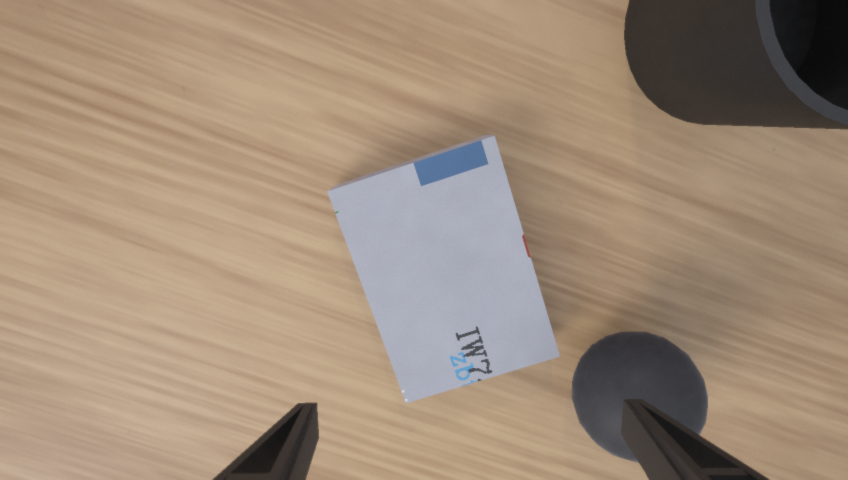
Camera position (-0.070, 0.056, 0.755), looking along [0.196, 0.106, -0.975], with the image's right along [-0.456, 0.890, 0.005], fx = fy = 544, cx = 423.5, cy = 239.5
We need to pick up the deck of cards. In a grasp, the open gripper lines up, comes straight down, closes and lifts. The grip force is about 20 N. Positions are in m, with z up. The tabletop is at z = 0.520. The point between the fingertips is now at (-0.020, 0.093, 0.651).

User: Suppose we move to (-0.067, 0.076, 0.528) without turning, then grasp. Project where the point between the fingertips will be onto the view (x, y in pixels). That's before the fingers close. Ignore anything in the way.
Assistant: (461, 145)

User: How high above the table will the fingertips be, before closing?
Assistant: 0.008 m

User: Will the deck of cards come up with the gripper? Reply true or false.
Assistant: false

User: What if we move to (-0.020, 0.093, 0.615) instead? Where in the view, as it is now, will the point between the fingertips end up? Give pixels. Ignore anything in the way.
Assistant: (459, 345)

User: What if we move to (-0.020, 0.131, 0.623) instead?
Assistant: (582, 417)
